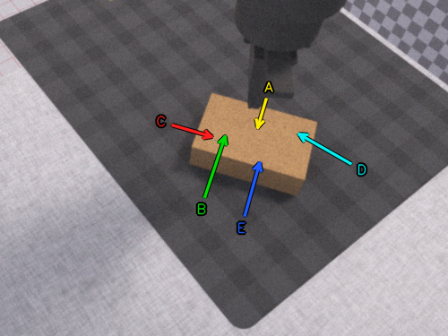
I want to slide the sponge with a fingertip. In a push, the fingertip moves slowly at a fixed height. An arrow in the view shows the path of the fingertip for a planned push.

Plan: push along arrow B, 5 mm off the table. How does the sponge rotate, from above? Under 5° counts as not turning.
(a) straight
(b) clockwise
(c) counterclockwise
b
